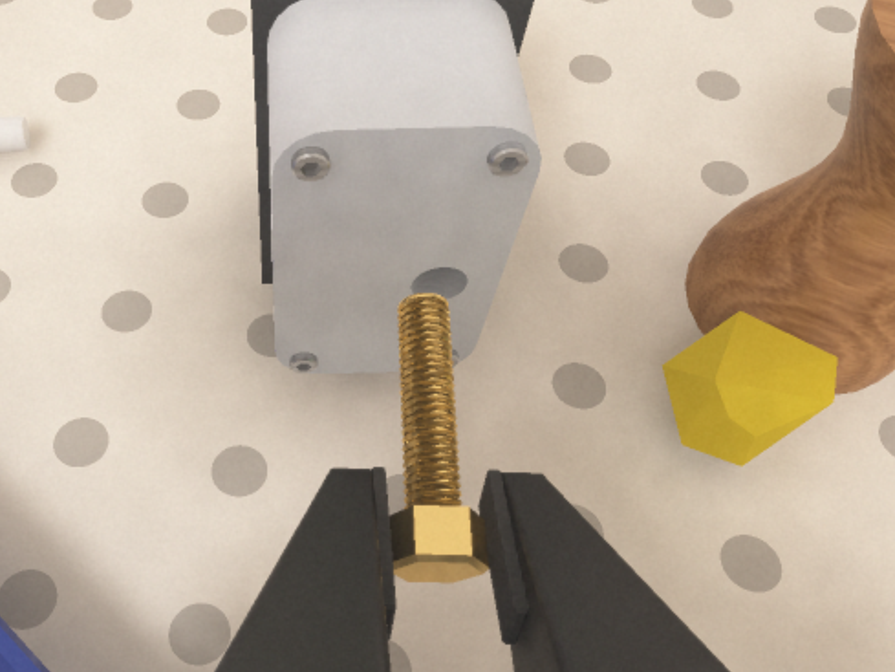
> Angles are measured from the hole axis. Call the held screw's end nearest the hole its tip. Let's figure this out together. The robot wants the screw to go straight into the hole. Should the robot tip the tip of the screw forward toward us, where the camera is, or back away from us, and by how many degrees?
Back away from us, 3 degrees.
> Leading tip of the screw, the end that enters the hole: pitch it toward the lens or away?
Away
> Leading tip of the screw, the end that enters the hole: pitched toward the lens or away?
Toward the lens
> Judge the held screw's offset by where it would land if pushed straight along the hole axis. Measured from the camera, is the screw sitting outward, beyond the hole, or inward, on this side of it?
Inward
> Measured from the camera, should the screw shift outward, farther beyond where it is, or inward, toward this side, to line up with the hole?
Outward
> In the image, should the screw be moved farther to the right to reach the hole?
Yes
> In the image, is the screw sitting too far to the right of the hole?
No
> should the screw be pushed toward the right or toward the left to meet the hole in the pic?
toward the right
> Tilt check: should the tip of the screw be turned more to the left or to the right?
left
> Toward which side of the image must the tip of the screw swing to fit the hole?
Left
